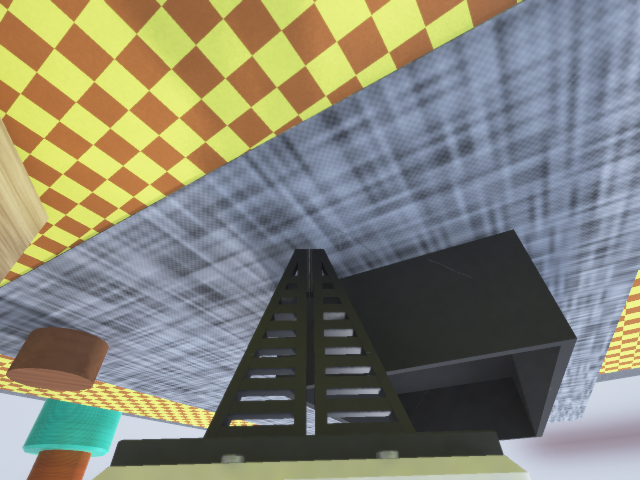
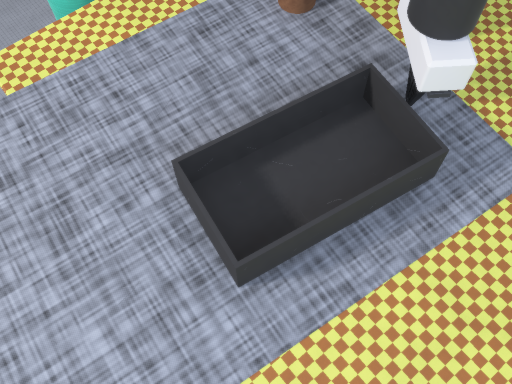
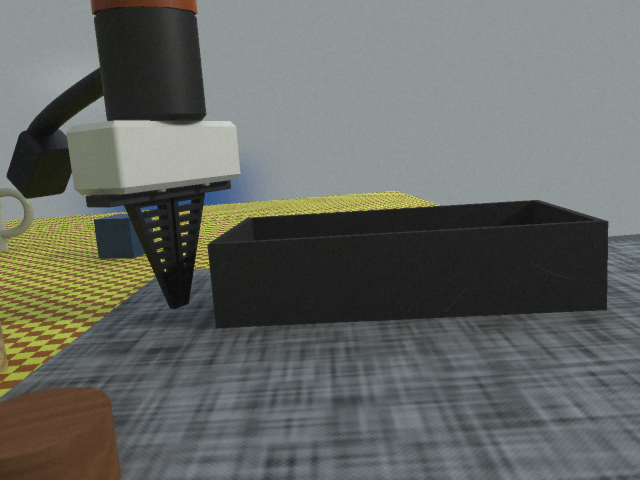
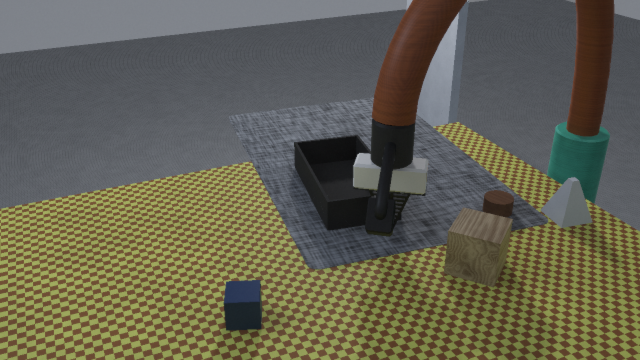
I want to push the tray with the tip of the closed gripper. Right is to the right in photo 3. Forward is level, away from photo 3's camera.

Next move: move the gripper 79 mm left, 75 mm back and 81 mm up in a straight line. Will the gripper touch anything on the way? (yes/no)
no
